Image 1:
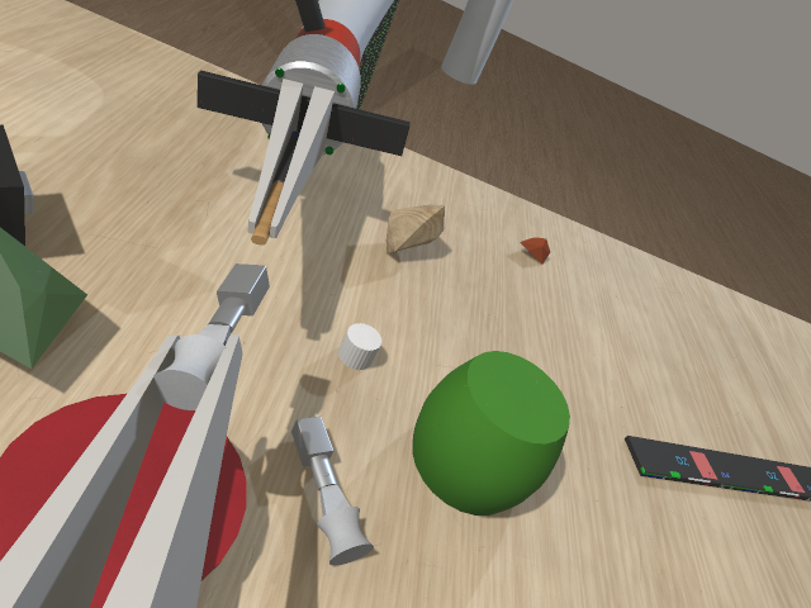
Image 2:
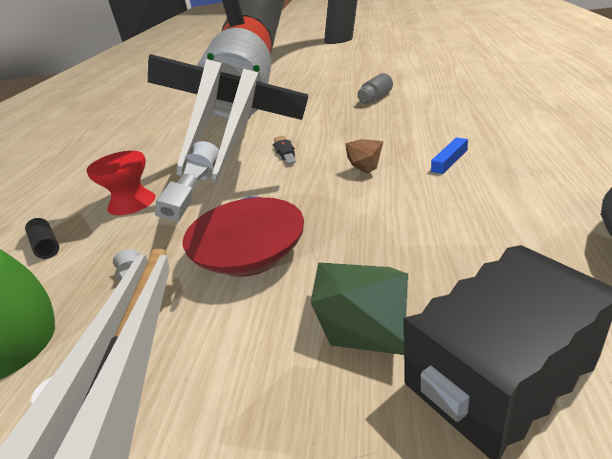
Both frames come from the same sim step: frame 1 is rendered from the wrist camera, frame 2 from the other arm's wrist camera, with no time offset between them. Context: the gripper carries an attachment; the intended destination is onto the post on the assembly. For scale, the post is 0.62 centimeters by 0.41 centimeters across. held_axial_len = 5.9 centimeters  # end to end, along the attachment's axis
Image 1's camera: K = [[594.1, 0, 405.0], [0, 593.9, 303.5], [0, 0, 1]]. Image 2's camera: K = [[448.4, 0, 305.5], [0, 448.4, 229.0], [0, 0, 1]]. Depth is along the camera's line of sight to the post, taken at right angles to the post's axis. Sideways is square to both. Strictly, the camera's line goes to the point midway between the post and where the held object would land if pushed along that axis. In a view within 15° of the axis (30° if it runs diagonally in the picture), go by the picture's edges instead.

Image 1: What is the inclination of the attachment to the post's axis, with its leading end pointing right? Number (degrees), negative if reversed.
7

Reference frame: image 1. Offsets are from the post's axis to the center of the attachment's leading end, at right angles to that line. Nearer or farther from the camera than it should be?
nearer

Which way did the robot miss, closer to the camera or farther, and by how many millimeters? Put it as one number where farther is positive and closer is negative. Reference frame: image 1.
-3.3 mm

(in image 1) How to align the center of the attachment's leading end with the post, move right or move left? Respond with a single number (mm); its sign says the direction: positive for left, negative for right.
2.2

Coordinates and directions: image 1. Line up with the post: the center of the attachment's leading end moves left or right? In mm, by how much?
2.2 mm left

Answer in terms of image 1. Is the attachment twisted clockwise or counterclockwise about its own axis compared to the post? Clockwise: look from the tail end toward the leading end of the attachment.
counterclockwise

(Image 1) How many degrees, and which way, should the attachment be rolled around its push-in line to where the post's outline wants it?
15° clockwise.
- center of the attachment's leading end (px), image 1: (252, 275)
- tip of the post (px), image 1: (258, 240)
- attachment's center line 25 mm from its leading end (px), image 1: (226, 317)
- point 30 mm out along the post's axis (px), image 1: (242, 285)
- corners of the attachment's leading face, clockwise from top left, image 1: (234, 263), (266, 265), (270, 287), (239, 285)
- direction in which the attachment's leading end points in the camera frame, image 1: [0.13, -0.58, 0.80]
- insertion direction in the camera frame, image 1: [0.00, -0.62, 0.79]
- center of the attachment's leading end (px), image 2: (167, 211)
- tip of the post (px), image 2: (159, 252)
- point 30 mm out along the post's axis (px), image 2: (175, 212)
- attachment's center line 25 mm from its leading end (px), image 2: (185, 184)
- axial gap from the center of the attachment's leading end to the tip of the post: 26.7 mm
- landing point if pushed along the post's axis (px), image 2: (151, 247)
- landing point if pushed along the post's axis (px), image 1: (266, 235)
